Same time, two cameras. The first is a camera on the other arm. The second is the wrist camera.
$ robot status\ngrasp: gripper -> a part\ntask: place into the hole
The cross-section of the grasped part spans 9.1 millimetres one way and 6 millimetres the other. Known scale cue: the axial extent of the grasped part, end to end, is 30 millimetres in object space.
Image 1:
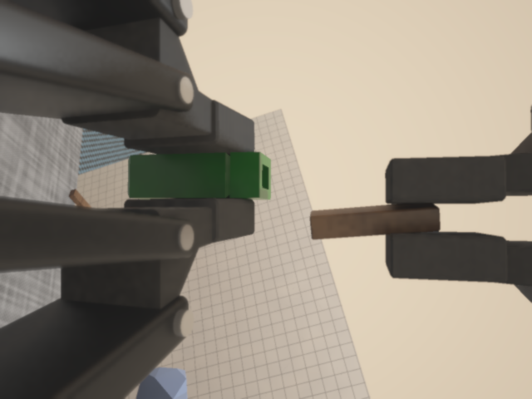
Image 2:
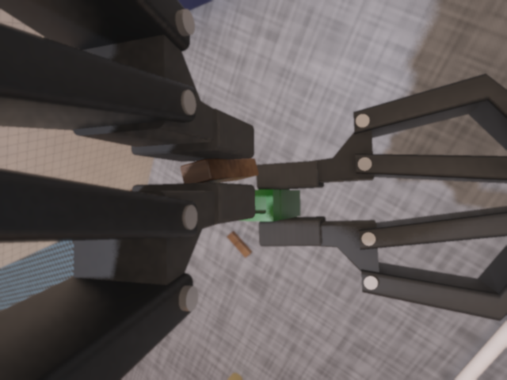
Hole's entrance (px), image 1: [265, 177]
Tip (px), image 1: [311, 224]
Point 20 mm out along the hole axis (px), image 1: [341, 176]
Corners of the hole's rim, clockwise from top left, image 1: [262, 163], [269, 167], [269, 189], [261, 187]
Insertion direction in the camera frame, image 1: [-0.98, 0.00, 0.20]
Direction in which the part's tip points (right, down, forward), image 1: [-0.98, 0.08, 0.15]
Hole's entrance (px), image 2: [254, 205]
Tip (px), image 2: [245, 169]
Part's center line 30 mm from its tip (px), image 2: [195, 172]
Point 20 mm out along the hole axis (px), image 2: [230, 207]
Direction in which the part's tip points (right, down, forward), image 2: [0.43, -0.08, 0.90]
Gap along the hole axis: 12 mm
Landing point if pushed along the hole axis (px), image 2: [259, 171]
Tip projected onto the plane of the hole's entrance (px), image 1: [263, 224]
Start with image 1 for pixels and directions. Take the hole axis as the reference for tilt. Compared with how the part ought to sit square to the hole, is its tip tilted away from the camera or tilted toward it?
Toward it
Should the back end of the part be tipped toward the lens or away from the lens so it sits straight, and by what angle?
Toward the lens, 2.8°
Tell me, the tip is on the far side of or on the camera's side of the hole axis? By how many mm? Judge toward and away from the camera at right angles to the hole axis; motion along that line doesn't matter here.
Camera's side, 3 mm
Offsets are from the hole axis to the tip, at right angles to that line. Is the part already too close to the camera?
Yes
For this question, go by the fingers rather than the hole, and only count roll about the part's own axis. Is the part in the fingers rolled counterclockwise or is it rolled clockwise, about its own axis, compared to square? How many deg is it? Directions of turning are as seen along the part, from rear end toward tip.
Counterclockwise, 10.8°
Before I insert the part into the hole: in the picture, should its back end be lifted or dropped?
Dropped
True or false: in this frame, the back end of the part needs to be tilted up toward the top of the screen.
False
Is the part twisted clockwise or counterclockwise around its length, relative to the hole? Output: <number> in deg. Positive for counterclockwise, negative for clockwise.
10.9
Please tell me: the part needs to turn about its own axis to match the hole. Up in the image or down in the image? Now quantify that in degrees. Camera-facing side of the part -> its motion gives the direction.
Up, 10.9°
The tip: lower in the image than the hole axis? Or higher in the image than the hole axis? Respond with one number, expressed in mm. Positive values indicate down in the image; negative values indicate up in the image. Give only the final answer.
12
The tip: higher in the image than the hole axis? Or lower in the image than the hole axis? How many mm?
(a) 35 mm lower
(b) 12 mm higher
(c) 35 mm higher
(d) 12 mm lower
d
